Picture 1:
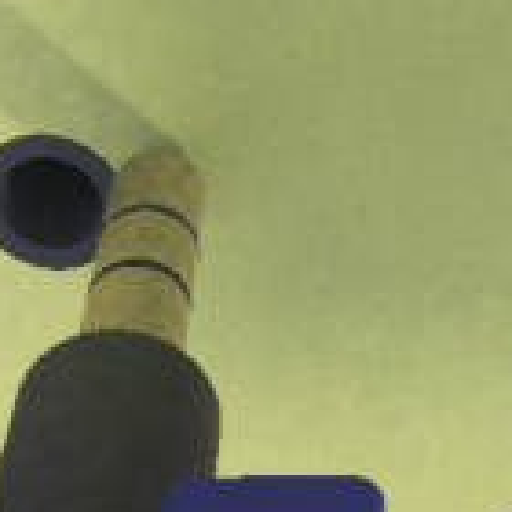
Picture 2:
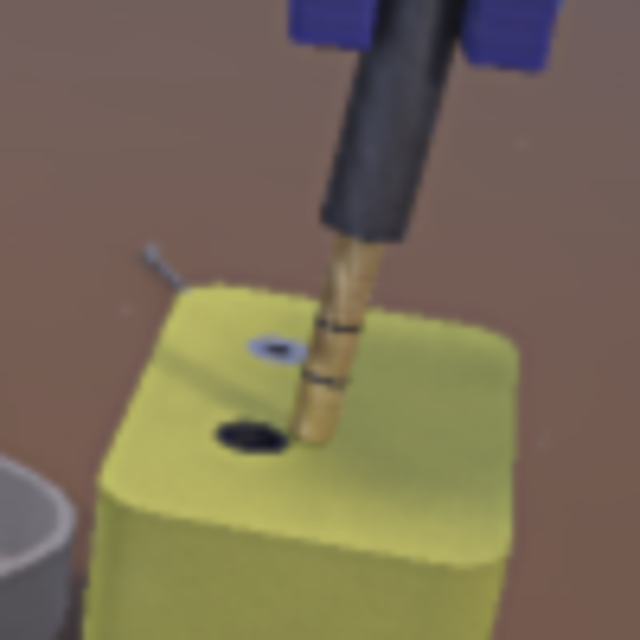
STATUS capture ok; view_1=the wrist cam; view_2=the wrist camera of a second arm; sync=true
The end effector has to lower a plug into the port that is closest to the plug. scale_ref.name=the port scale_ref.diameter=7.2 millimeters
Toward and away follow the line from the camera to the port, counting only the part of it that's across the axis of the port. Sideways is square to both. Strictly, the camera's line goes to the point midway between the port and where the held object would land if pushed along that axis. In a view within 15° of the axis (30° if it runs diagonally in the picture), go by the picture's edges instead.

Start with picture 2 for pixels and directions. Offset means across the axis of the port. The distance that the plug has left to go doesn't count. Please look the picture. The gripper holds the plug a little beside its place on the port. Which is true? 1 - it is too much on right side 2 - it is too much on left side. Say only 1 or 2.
1
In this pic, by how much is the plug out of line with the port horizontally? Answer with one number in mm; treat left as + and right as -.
-7.6 mm
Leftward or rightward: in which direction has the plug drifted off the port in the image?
Rightward
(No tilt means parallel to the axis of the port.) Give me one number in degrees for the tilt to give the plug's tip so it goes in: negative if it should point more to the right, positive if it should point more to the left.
-5°
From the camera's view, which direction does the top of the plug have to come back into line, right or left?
Left
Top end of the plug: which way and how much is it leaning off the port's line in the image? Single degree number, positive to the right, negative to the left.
5°
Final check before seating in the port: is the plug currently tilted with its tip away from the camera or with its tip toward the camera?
It is tilted with its tip 4° toward the camera.
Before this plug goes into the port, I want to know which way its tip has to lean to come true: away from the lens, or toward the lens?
Away from the lens
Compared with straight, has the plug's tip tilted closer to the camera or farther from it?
Closer to the camera.
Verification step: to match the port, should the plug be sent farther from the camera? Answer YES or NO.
NO
